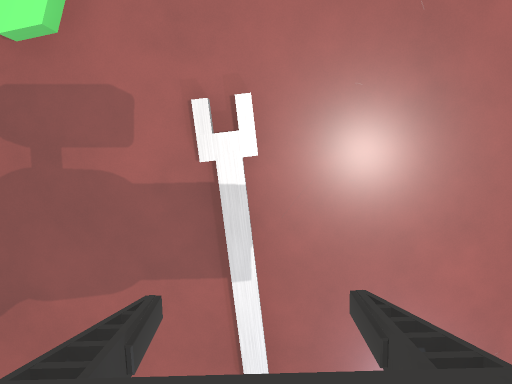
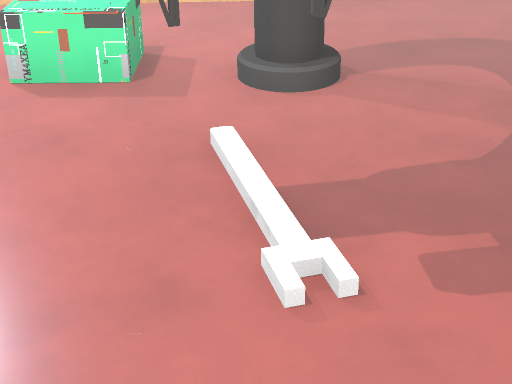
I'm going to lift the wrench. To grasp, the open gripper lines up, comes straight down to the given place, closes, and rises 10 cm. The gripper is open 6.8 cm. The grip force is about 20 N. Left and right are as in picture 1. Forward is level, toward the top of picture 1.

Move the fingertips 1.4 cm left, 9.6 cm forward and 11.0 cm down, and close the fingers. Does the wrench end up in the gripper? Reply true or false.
false
